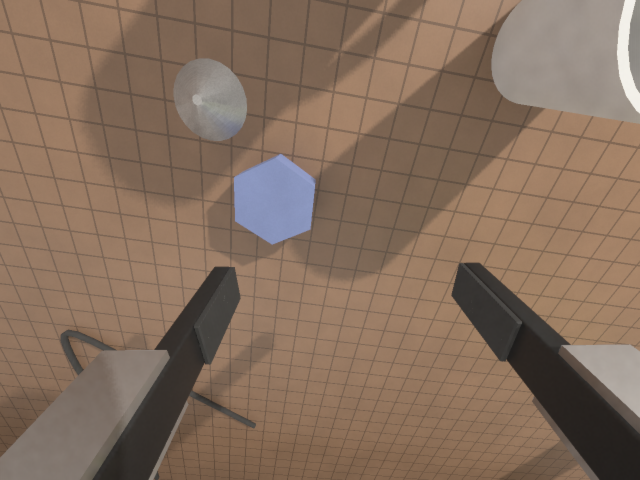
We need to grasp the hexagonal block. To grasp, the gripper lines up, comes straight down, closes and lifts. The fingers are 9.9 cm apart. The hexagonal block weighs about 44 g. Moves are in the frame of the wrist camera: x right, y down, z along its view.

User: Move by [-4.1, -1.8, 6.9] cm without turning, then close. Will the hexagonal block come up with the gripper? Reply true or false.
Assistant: false

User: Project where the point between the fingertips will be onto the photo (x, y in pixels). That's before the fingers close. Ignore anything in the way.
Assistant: [279, 241]

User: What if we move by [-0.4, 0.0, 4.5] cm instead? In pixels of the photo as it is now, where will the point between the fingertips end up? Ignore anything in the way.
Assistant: [332, 269]

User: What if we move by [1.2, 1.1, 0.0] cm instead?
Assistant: [372, 304]

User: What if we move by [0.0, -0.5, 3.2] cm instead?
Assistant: [340, 263]
